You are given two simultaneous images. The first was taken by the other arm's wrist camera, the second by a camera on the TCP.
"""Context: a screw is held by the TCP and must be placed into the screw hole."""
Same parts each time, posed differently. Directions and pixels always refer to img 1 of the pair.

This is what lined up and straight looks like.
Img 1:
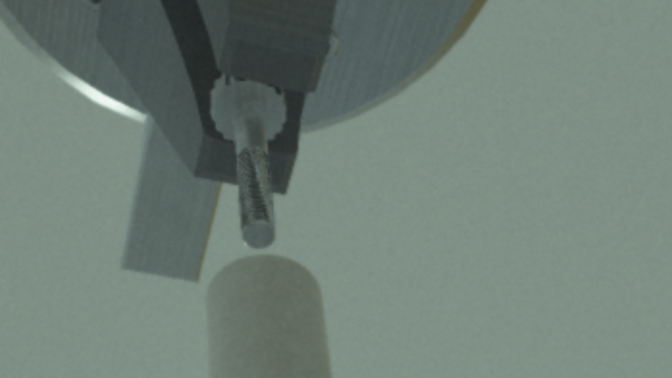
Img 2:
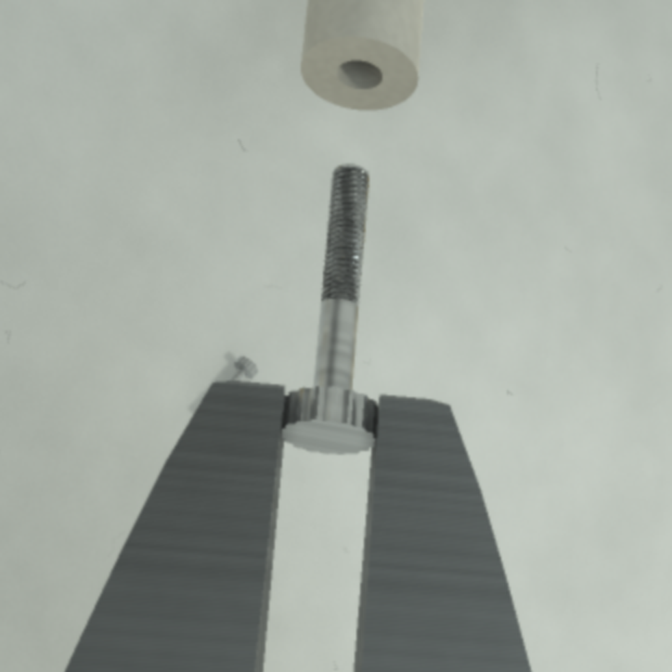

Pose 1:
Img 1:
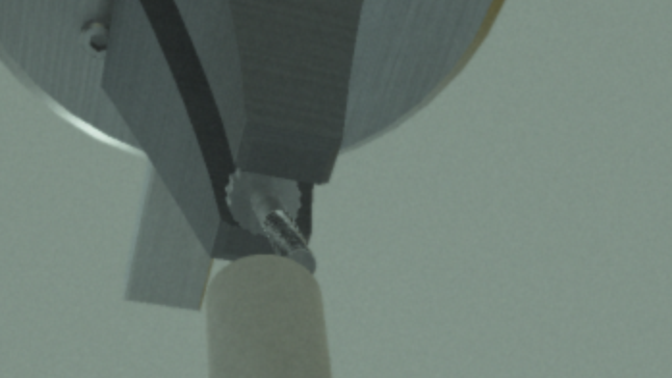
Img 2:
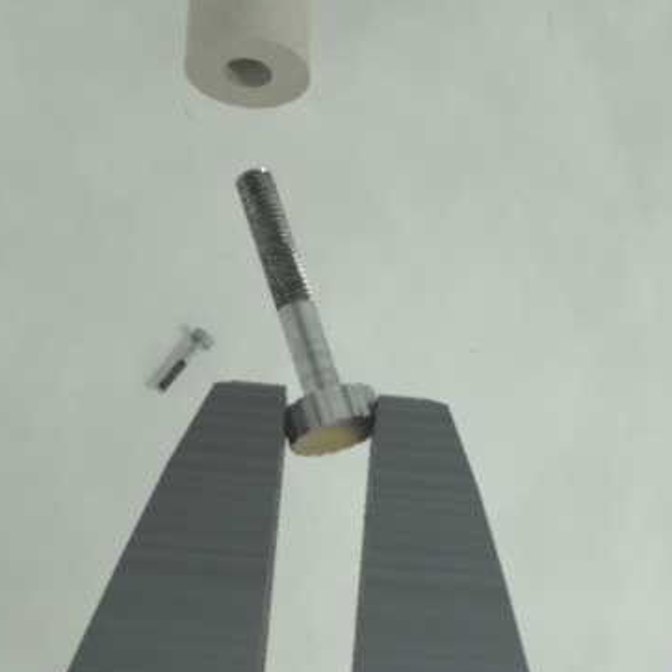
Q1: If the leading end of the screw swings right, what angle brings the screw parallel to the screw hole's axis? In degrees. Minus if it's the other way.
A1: -7.5
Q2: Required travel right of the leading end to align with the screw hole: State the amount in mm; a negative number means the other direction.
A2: -3
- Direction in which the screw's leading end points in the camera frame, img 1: [0.25, 0.50, -0.83]

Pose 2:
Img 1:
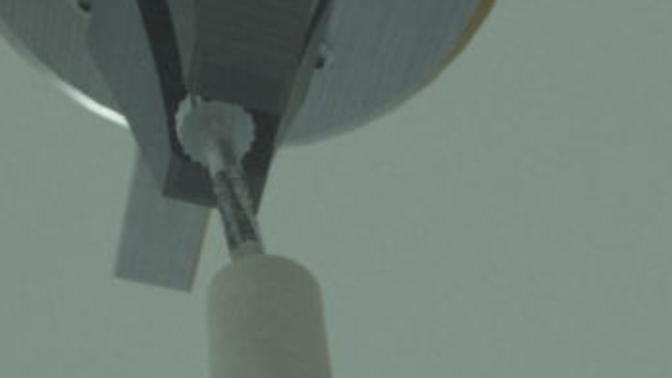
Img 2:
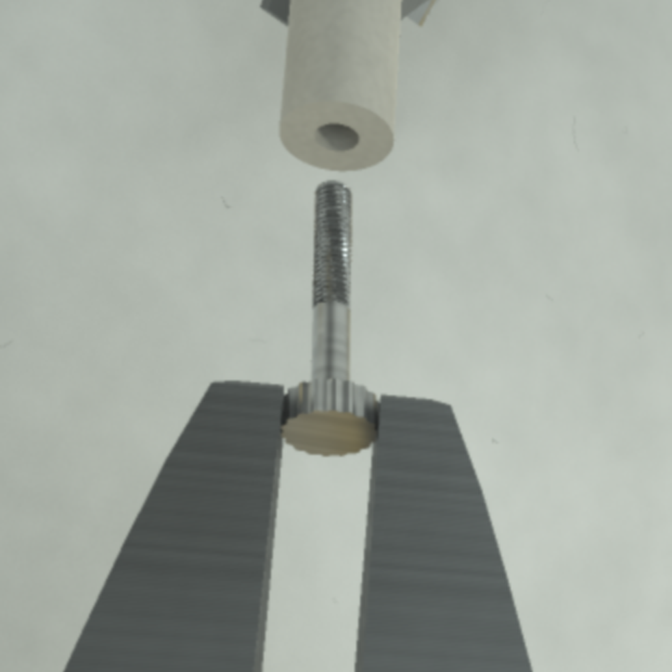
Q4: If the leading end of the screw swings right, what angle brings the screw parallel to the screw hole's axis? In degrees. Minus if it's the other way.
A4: -6.2
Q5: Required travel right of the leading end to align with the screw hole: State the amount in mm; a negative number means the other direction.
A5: 1
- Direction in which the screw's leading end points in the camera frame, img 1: [0.23, 0.72, -0.65]

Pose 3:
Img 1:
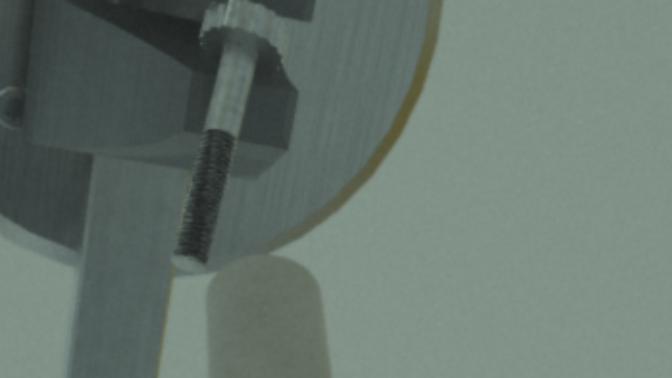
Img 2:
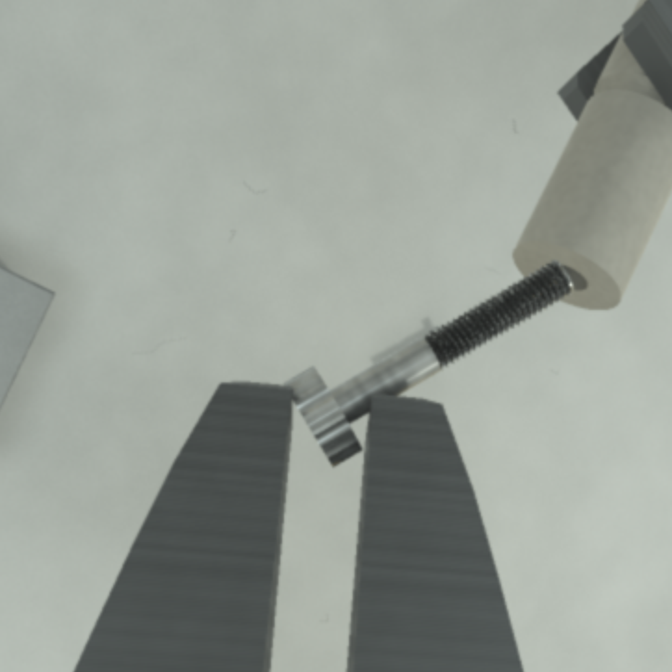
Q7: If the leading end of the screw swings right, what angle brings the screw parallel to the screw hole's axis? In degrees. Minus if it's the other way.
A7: 15.3
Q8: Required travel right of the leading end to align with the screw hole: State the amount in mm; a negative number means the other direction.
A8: 6
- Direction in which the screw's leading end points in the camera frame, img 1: [-0.19, 0.96, -0.20]
